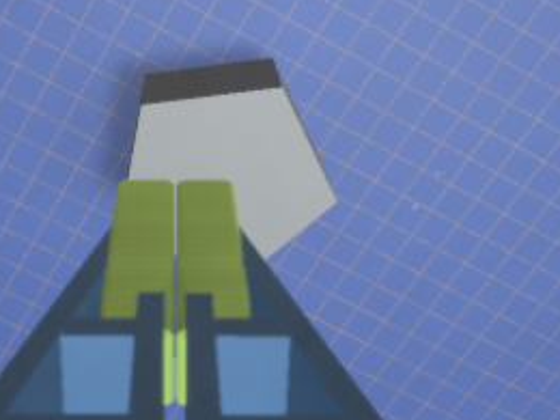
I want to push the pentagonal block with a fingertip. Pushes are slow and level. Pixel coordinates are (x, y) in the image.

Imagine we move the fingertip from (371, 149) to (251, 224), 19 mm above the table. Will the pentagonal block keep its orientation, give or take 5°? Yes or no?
No
